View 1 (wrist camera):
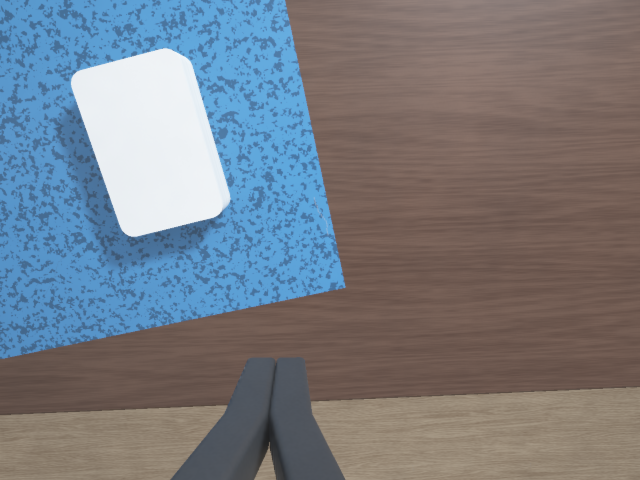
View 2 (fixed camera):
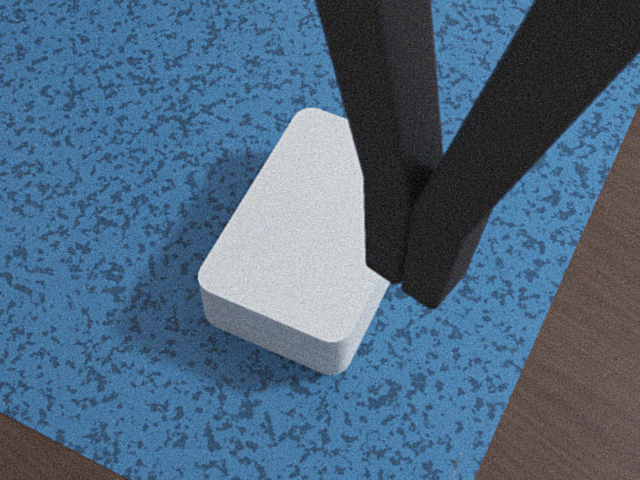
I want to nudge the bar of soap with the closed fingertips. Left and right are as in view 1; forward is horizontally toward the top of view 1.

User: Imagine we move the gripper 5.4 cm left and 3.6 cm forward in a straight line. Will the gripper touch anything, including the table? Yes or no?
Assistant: No
